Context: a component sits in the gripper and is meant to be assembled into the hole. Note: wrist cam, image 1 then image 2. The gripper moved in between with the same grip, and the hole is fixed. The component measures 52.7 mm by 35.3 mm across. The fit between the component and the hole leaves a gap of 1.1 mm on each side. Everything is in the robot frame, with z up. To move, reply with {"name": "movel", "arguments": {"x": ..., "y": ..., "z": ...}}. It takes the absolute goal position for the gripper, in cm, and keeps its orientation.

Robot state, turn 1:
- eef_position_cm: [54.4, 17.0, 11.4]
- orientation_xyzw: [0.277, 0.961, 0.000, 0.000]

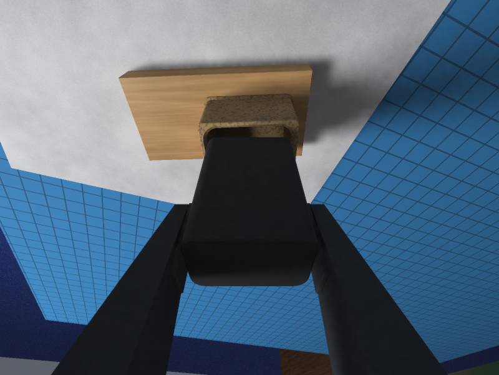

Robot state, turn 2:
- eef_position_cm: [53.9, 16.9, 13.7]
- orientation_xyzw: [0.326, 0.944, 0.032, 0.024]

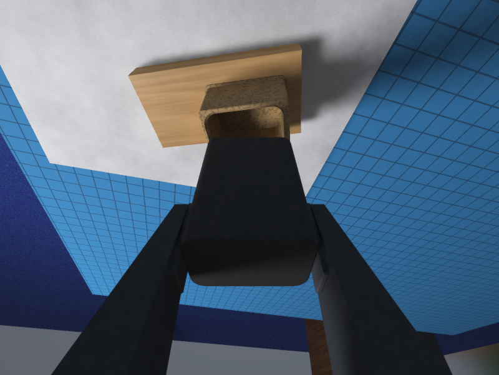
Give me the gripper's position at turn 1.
[54.4, 17.0, 11.4]
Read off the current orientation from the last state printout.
[0.326, 0.944, 0.032, 0.024]
